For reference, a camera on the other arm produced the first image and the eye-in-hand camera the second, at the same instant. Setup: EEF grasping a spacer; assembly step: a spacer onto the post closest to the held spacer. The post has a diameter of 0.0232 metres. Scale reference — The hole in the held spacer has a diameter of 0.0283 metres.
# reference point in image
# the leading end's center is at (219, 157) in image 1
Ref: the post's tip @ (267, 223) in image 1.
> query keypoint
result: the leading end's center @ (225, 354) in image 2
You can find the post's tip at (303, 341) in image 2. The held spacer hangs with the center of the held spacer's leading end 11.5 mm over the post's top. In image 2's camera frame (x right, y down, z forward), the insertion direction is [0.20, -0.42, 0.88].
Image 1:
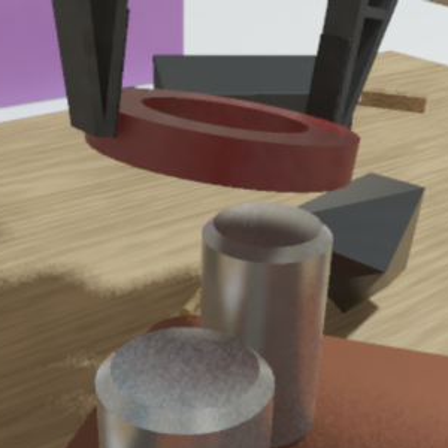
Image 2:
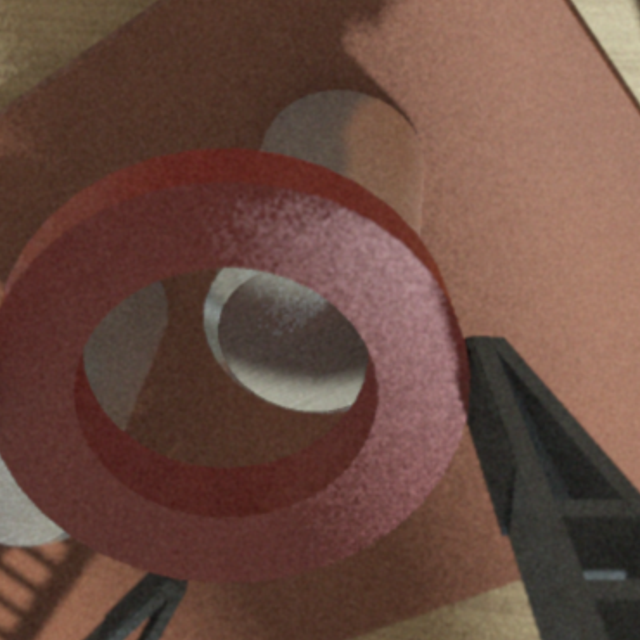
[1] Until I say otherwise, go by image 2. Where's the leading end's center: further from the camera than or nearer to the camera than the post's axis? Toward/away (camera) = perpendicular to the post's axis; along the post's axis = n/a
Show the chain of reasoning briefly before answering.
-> Image 2: leading end at (225, 354), post at (303, 341)
Image 1: leading end at (219, 157), post at (267, 223)
Let g be the gap along the axis, d the offset away from image 2's camera, and s the offset to the right in image 2
s ≈ -7.5 mm
In image 2 it looks 3.0 mm out along the axis: 0.61 g + 0.79 d + 0.04 s = 3.0
In image 1 it looks 10.7 mm out along the axis: 0.92 g - 0.35 d + 0.2 s = 10.7
Solving: g = 11.5 mm, d = -4.7 mm
Answer: nearer
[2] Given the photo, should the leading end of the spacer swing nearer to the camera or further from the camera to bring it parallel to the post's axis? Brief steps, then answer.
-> If it were straight, the spacer would be seen about 39° from end-on
It's seen about 35° from end-on
Its rear end leans 39 - 35 = 4° nearer to the camera, so its leading end points further from the camera
Answer: nearer
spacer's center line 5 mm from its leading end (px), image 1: (223, 127)
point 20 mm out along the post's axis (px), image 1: (274, 110)
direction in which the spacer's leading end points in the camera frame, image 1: [-0.16, 0.91, 0.39]
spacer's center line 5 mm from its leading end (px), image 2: (225, 385)
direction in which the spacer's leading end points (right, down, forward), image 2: [0.01, -0.39, 0.92]
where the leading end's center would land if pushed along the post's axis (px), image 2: (246, 288)
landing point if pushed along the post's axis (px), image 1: (217, 220)
